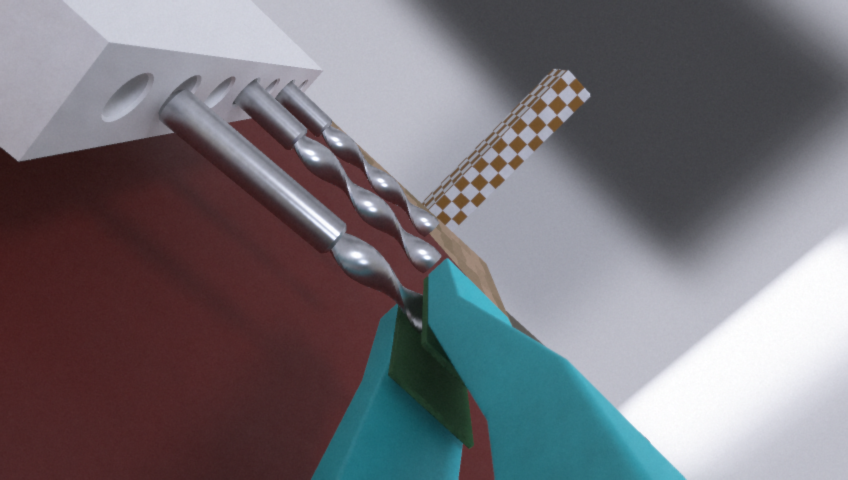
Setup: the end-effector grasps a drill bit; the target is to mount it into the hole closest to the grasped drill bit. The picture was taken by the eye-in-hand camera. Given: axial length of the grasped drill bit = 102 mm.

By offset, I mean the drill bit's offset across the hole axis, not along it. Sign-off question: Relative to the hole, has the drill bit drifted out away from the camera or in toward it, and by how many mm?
In toward the camera, 3 mm
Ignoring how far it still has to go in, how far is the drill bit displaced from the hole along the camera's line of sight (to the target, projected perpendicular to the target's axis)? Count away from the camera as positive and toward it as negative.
-3 mm
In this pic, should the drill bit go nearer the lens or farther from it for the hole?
Farther
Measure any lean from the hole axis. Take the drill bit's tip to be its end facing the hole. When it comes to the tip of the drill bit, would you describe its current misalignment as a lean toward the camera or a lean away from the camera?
Toward
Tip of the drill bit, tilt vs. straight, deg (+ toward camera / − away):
2°
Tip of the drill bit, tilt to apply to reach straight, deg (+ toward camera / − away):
-2°
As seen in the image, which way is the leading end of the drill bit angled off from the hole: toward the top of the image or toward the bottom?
bottom
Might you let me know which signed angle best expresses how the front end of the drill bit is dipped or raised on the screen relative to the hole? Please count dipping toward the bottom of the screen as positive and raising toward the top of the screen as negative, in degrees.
+2°
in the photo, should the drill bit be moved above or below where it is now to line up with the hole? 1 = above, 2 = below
1
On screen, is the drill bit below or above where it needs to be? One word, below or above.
below
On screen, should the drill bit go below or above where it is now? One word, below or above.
above
